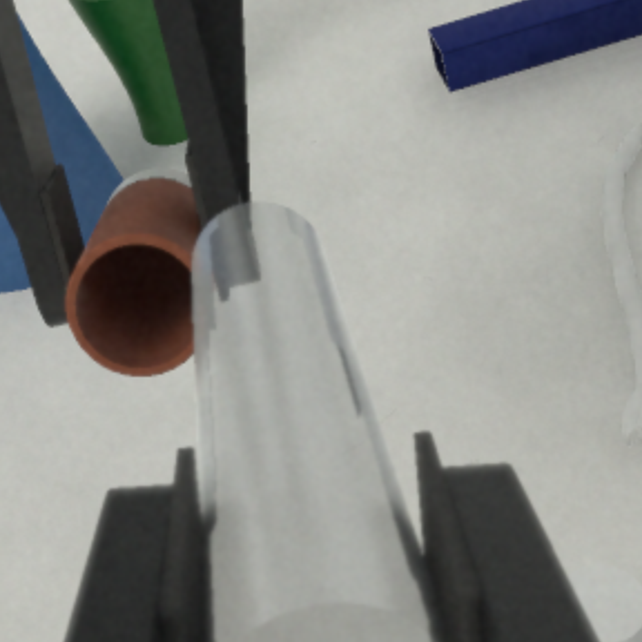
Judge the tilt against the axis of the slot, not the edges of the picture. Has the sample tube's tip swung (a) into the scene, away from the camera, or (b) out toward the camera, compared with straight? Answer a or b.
b
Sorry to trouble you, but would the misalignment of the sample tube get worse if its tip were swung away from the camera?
No
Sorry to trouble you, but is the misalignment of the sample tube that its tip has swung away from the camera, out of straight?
No
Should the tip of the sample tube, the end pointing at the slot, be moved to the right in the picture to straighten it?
Yes
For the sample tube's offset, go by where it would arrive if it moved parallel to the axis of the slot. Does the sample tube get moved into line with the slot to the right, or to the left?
left
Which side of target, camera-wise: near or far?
Near.
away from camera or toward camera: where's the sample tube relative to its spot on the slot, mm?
toward camera, 14.4 mm
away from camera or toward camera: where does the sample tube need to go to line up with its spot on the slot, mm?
away from camera, 14.4 mm
